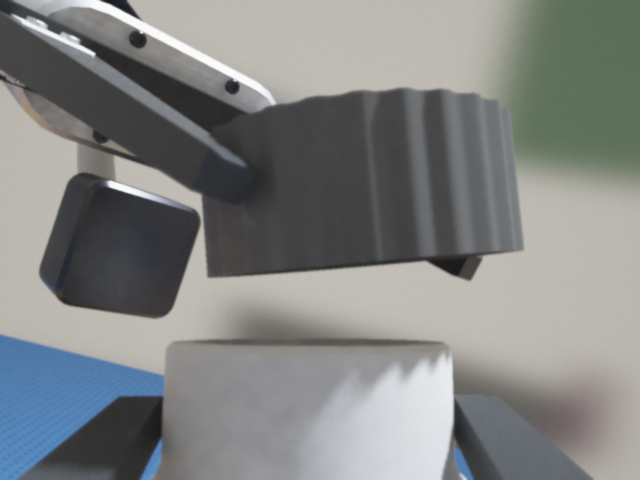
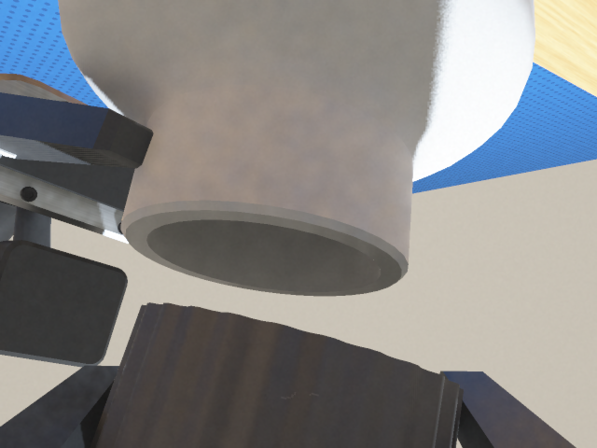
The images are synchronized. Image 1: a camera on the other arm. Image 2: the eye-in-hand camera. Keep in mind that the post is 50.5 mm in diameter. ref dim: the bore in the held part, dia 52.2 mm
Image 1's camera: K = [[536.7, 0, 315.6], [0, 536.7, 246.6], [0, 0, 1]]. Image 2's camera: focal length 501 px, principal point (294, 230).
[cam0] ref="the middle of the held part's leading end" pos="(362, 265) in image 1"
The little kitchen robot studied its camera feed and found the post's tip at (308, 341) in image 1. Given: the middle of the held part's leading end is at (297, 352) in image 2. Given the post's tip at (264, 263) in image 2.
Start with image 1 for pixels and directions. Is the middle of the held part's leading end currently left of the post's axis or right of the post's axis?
right
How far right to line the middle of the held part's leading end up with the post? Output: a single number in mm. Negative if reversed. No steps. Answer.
-10.0
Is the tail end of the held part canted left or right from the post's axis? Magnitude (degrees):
left, 5°
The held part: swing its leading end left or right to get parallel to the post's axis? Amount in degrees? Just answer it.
left, 5°
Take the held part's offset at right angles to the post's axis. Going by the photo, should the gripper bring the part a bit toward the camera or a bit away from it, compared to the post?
A bit toward the camera, 1.4 mm.
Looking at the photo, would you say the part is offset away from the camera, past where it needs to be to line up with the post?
Yes
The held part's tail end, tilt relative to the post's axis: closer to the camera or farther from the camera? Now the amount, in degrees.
closer, 5°
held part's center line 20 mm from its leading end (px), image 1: (353, 160)
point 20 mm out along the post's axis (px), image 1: (309, 233)
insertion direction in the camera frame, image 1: [0.00, 0.99, -0.14]
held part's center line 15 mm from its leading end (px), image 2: (276, 439)
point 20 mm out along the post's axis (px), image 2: (246, 378)
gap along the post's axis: 14.2 mm
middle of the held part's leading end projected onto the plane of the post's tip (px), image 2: (306, 277)
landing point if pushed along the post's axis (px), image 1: (363, 341)
